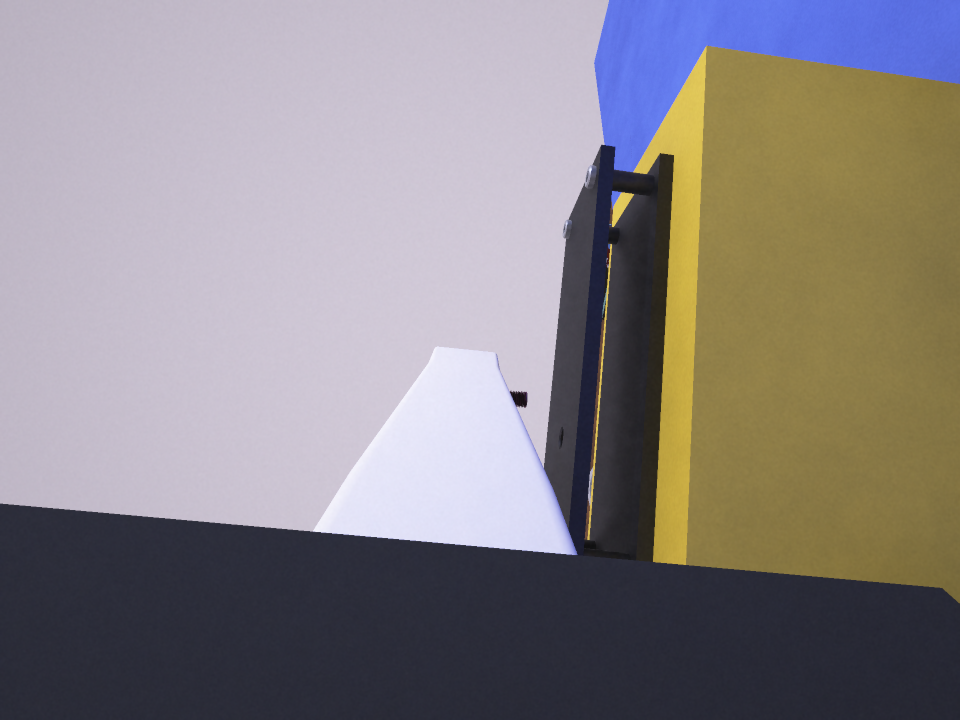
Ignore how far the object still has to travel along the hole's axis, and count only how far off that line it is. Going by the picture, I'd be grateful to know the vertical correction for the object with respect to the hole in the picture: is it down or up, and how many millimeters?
Down, 8.0 mm

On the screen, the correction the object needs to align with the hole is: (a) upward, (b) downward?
(b) downward

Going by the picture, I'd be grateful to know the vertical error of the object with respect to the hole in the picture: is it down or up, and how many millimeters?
Up, 8.0 mm

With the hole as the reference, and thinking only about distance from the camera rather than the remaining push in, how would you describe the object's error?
Closer to the camera than the target

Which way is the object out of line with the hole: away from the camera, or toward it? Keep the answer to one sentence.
It is out of line toward the camera.
